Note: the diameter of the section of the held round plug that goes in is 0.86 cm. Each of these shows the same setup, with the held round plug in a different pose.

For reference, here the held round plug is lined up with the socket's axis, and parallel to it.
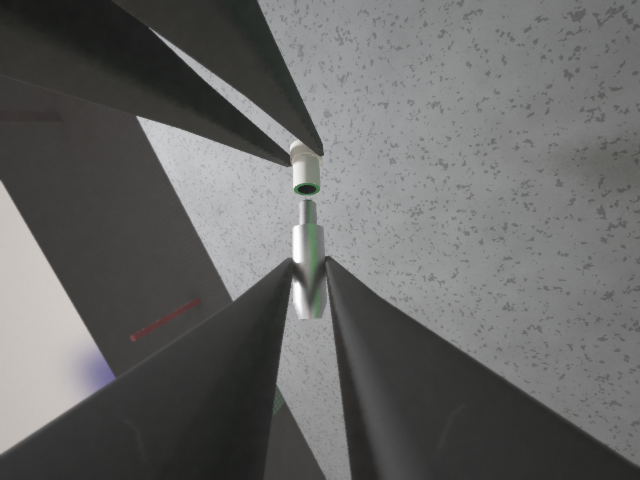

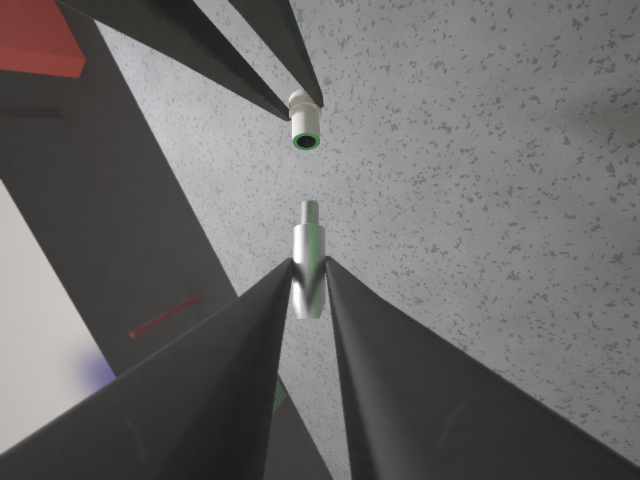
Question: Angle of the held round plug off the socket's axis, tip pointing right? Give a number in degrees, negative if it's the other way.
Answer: 2
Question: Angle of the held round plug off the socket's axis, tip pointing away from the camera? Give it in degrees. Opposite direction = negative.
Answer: 0

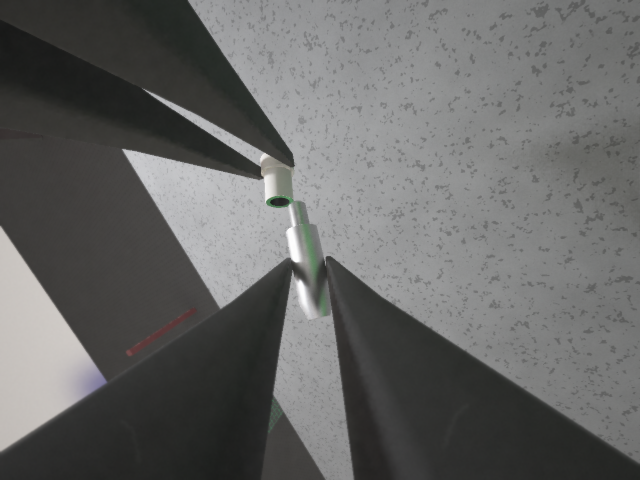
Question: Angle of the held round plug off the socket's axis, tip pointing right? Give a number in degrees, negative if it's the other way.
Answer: -6
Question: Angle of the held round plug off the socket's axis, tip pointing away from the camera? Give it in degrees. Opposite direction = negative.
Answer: 1

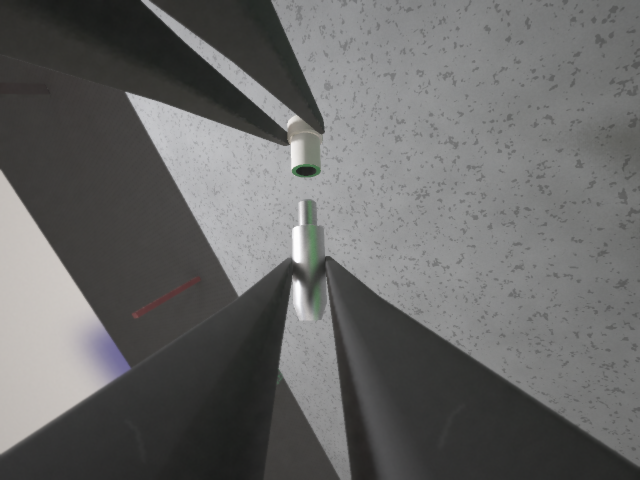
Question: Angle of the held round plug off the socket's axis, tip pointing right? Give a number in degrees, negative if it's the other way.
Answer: 0
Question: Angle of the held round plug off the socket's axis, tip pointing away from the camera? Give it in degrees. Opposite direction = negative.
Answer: 0

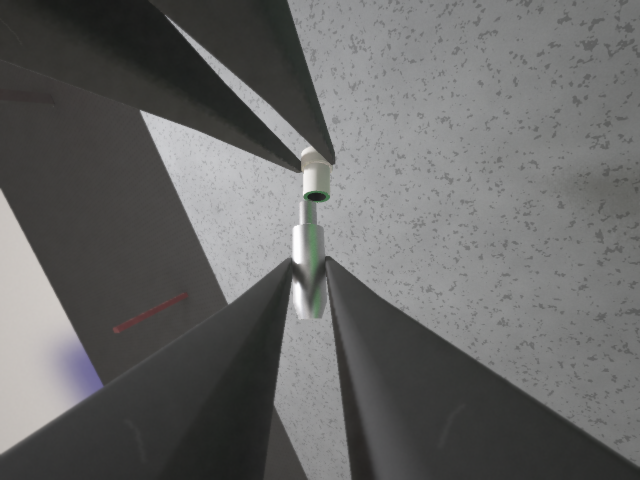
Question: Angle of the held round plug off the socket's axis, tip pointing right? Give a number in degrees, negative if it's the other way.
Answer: -3
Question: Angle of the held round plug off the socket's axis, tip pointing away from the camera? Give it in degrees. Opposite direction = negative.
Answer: 0

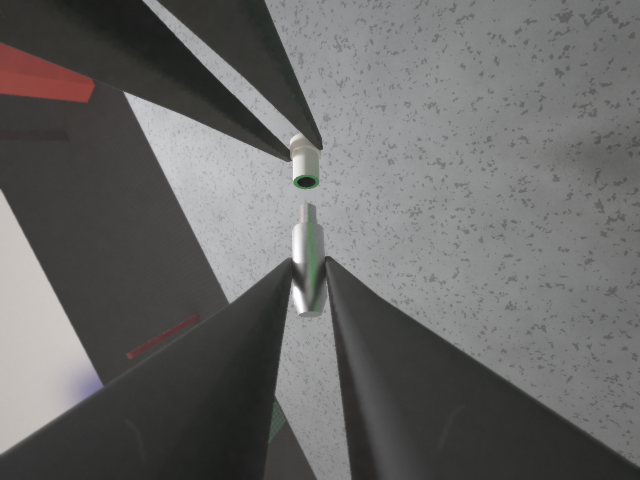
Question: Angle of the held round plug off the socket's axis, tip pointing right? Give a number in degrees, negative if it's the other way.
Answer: 0
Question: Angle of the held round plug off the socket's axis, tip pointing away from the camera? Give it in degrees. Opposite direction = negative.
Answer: 8

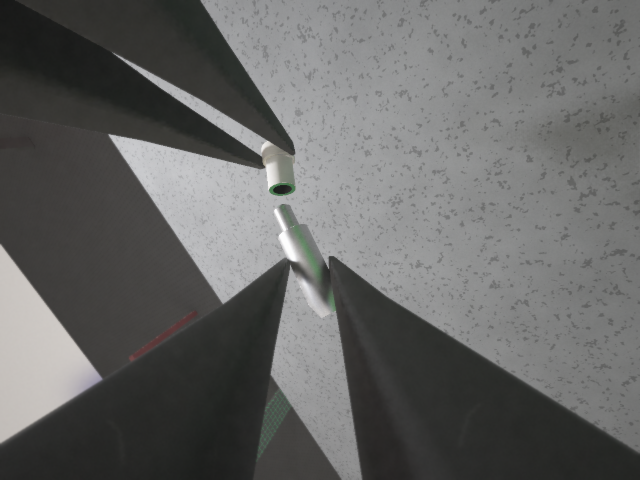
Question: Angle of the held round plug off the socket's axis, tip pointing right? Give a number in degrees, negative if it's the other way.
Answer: -17
